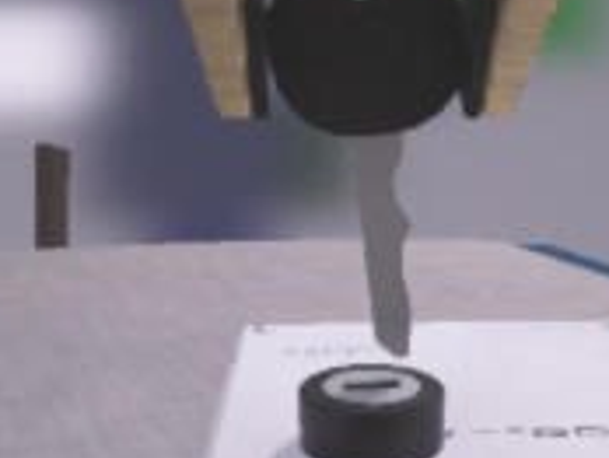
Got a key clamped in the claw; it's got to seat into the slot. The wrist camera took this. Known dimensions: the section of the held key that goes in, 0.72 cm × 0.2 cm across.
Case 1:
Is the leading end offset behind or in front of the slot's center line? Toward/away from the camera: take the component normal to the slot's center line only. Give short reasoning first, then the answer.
Leading end at [401, 355], slot at [371, 385]
Gap along the axis ≈ 2.6 mm
Pushed straight in, it lands at [401, 372]
Its miss has a component of 13.4 px away from the viewer
Scale that way ≈ 2.41 px/mm
Offset = 13.4 / 2.41 = 5.6 mm
So: Behind
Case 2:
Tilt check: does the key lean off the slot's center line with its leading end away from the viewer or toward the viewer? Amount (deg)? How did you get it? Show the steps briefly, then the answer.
If it were straight, the key would be seen about 72° from end-on
It's seen about 70° from end-on
Its rear end leans 72 - 70 = 2° toward the viewer, so its leading end points away from the viewer
So: Away, 2°
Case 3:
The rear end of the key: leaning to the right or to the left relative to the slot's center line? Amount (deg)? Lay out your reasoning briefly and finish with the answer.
Leading end at [401, 355]
30 mm back along its center line: [378, 142]
If it were straight, that would be at [403, 140]
The difference has a component of 25.1 px to the left
At about 7.61 px/mm, that's 25.1 / 7.61 = 3.3 mm
Its rear end leans asin(3.3 / 30) = 6° that way, so its leading end points to the right
So: Left, 6°
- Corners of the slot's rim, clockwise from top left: [342, 383], [399, 381], [401, 388], [342, 389]
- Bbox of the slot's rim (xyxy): [342, 381, 401, 389]
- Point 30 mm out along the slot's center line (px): [371, 162]
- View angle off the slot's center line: 70°
